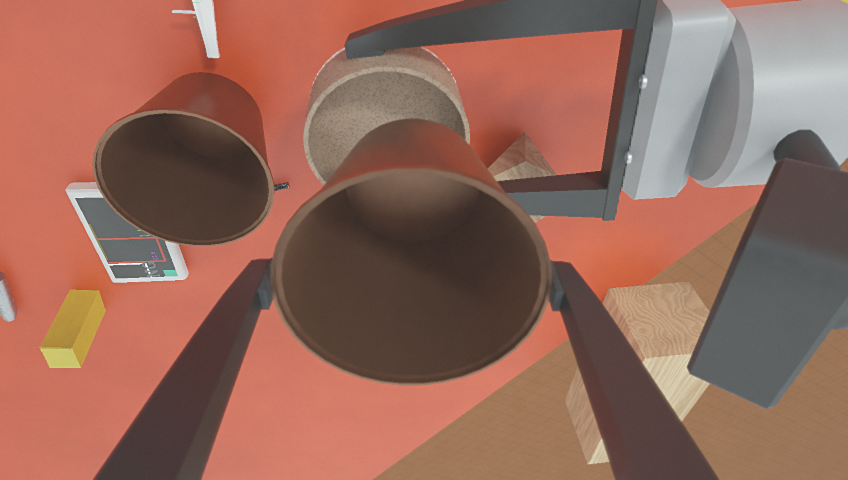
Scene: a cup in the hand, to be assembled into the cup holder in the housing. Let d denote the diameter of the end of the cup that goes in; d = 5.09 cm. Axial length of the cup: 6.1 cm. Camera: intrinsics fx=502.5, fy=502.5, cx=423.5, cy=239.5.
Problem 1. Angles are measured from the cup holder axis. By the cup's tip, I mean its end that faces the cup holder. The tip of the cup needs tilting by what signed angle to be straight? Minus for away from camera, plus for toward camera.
+9°
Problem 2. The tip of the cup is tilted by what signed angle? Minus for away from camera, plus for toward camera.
-9°
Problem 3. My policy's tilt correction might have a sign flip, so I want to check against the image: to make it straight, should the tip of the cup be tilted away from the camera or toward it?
The tip should be tilted toward the camera.
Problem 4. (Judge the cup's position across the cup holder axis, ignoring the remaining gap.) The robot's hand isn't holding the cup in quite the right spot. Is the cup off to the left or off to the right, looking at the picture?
It's off to the right.
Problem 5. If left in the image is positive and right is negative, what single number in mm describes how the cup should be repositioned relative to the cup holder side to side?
+8 mm
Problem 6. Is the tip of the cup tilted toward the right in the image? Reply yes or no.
yes
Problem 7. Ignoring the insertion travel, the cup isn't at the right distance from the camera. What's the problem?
It's too close to the camera.
